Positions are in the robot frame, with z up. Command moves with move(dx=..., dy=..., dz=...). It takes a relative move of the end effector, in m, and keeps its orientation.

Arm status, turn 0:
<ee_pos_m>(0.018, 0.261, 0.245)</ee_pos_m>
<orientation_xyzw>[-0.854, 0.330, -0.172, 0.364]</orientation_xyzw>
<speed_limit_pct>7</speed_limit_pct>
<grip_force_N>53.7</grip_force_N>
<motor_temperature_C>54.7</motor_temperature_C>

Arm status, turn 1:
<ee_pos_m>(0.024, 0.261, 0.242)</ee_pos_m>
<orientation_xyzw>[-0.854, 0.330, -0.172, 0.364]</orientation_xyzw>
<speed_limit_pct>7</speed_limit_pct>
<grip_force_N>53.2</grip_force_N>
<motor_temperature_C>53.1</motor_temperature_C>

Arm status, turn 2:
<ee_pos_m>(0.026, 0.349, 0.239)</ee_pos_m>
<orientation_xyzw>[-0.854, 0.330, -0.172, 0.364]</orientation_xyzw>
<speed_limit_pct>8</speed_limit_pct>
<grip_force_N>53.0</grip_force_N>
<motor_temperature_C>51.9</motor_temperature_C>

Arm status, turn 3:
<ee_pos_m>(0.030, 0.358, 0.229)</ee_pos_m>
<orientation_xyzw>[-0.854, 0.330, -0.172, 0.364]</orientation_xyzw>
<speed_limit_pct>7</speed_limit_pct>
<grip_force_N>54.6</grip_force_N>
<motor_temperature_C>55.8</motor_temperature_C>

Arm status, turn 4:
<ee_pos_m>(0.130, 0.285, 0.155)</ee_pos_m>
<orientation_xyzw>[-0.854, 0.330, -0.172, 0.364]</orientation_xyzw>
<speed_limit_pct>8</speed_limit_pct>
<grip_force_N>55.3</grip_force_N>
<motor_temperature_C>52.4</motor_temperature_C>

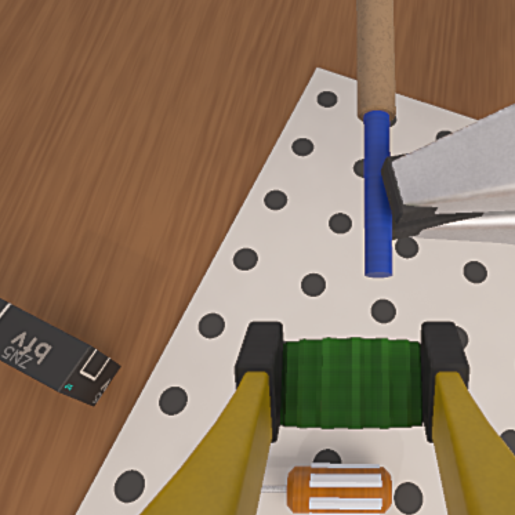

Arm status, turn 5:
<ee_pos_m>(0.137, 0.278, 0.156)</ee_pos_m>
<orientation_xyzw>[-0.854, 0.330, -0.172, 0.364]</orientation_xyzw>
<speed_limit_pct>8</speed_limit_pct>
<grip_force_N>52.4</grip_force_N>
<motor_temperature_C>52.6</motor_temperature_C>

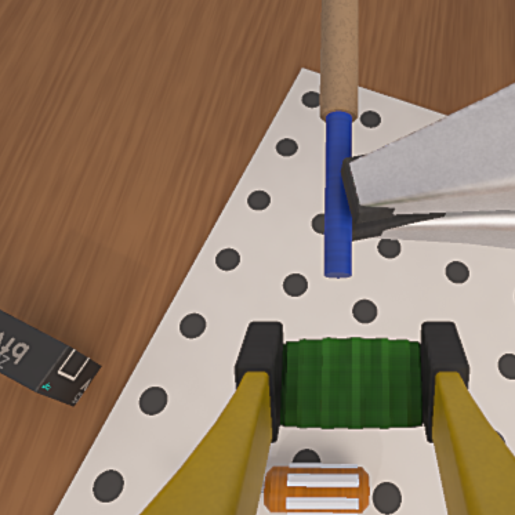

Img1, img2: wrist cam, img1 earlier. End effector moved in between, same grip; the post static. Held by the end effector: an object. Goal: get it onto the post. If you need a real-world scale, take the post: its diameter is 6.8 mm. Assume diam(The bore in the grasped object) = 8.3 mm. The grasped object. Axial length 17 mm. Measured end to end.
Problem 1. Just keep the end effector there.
move(dx=0.000, dy=0.000, dz=0.000)

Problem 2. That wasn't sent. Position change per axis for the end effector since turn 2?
(0.111, -0.071, -0.083)

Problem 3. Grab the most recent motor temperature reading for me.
52.6 C
